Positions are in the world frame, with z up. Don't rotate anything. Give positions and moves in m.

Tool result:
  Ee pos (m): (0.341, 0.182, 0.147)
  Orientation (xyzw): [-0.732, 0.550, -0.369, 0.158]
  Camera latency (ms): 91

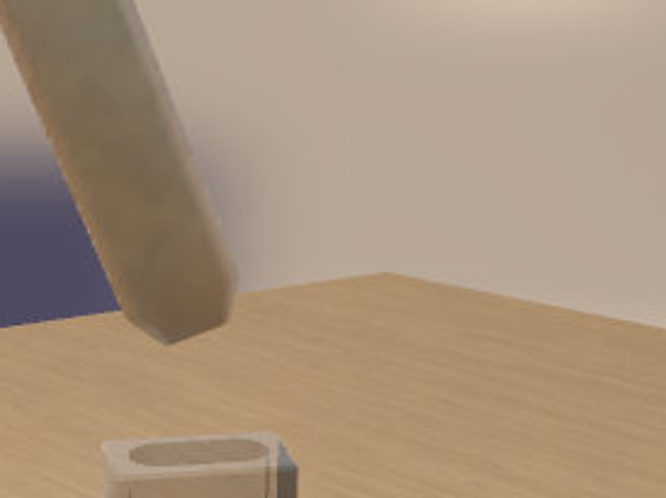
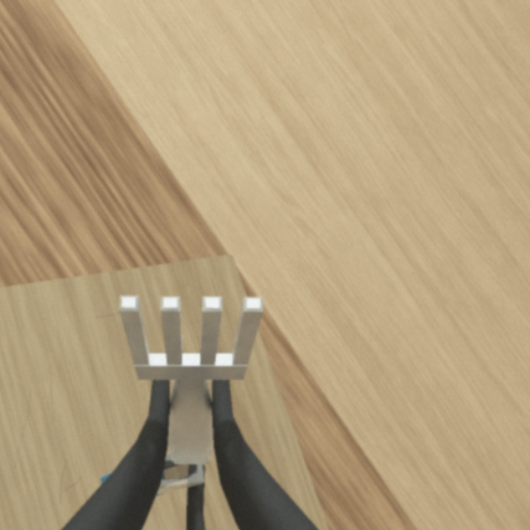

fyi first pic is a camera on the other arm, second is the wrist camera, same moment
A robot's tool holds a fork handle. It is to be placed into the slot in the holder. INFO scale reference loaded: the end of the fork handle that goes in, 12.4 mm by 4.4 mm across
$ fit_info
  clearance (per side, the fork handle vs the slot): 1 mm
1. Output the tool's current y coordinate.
0.182 m
